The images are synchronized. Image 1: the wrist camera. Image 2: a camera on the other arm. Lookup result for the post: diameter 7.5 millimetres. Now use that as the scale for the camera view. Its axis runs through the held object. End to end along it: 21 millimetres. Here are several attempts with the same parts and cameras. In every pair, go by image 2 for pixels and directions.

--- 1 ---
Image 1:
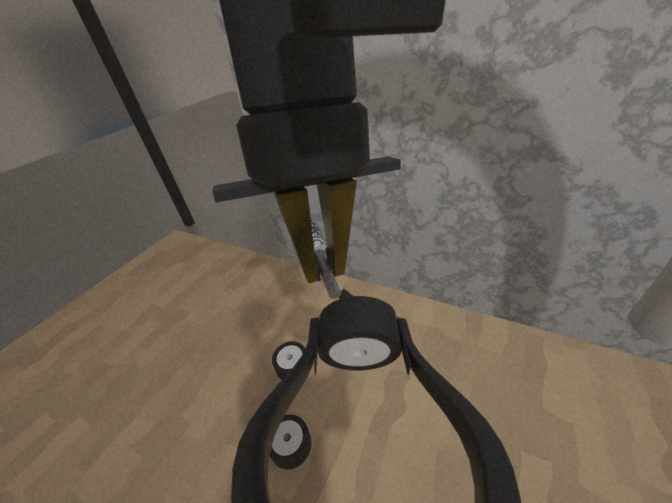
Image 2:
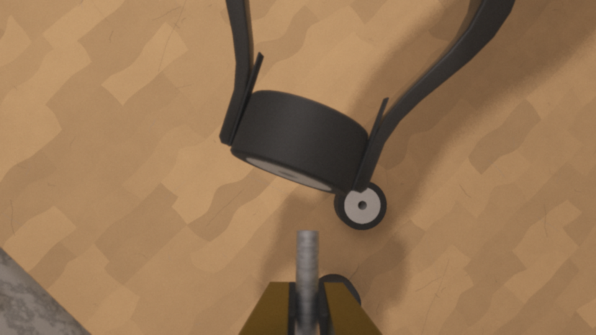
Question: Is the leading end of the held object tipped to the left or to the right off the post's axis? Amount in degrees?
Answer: Left, 18.9°
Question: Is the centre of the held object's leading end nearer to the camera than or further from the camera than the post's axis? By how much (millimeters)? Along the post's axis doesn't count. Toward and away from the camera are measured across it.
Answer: Further, 0.5 mm
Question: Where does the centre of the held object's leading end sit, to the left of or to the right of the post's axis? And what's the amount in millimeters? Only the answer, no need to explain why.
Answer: Left, 6.7 mm

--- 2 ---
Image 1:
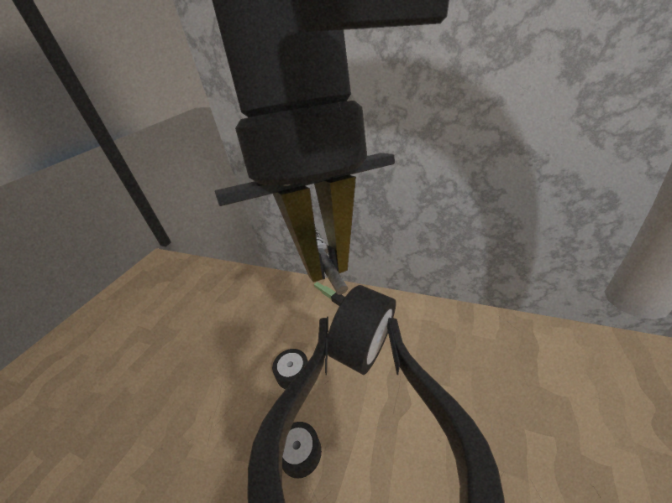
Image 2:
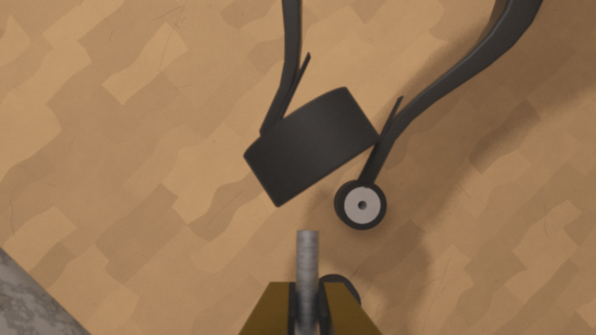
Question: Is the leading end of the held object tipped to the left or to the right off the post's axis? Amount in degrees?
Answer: Right, 34.1°
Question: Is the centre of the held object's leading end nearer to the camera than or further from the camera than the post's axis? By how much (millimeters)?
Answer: Further, 1.7 mm
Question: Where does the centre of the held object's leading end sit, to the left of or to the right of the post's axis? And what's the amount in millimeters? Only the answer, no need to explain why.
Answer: Right, 6.9 mm

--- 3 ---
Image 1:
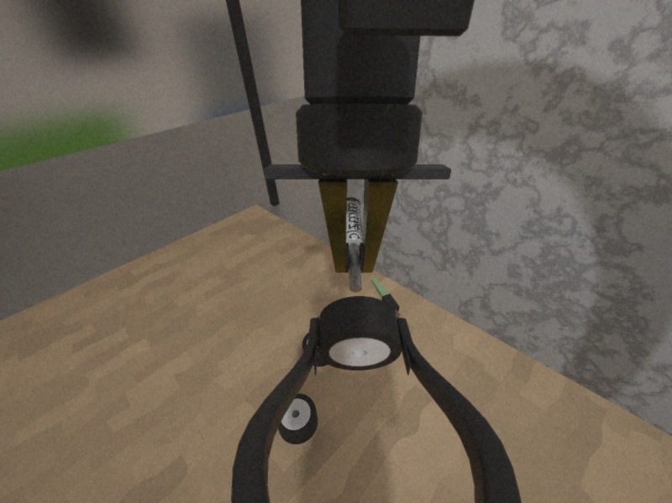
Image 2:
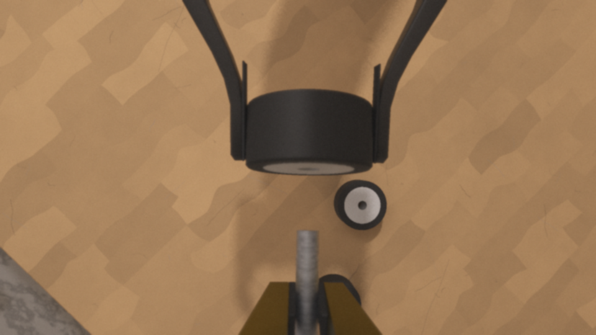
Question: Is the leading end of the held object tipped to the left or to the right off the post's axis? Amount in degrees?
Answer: 0.0°
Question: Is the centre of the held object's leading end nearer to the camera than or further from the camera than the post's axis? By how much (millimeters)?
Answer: 0.0 mm
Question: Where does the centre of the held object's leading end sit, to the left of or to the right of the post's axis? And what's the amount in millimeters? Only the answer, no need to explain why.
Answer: 0.0 mm

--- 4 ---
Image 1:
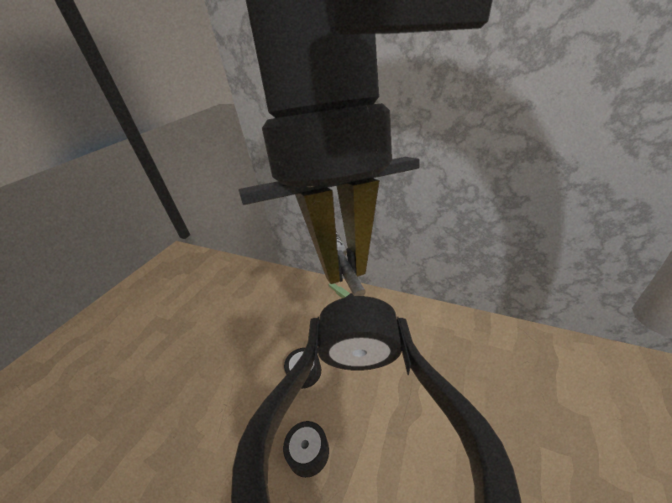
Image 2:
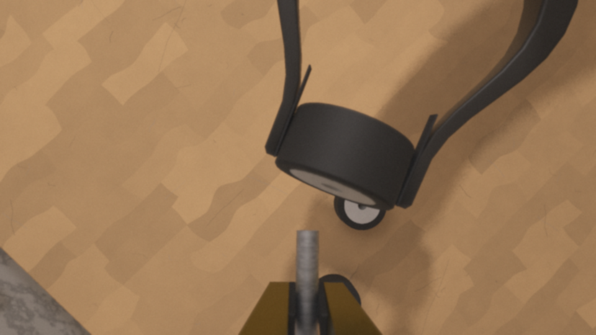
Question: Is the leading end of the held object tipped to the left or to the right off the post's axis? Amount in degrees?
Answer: Left, 20.8°
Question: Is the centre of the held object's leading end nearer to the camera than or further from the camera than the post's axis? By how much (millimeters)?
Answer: Further, 1.1 mm
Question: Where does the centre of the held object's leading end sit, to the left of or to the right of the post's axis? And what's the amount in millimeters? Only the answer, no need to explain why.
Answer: Right, 7.8 mm
